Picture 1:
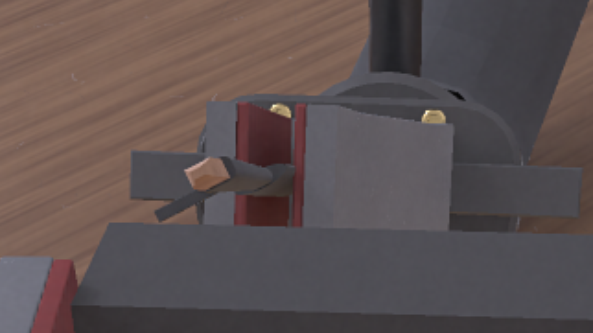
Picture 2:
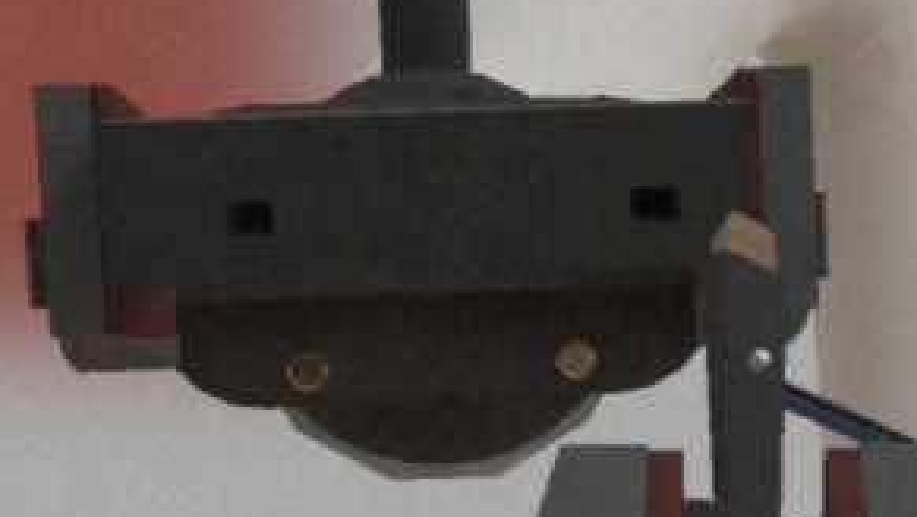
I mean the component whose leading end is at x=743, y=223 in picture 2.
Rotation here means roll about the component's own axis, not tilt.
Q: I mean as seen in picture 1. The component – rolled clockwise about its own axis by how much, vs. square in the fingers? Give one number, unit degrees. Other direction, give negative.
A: -29
